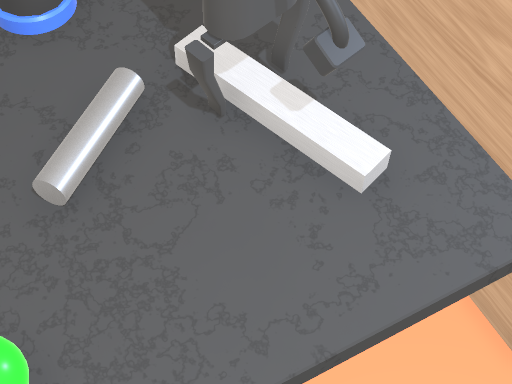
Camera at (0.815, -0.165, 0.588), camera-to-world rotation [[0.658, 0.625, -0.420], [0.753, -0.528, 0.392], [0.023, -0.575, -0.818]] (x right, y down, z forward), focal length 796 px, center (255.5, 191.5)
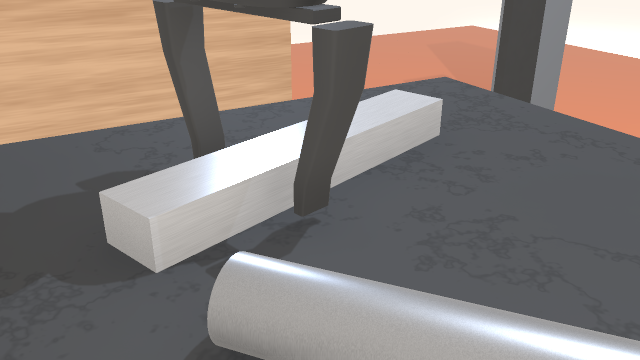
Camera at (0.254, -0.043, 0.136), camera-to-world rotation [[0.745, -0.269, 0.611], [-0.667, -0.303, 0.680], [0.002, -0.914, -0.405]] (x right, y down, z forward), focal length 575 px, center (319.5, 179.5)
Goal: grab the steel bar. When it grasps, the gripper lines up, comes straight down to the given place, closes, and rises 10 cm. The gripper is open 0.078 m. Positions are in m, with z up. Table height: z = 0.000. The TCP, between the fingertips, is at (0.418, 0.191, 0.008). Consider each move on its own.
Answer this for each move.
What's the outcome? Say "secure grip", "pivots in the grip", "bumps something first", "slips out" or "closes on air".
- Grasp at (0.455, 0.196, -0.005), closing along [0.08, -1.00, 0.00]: bumps something first
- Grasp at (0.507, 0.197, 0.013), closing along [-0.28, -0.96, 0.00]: pivots in the grip
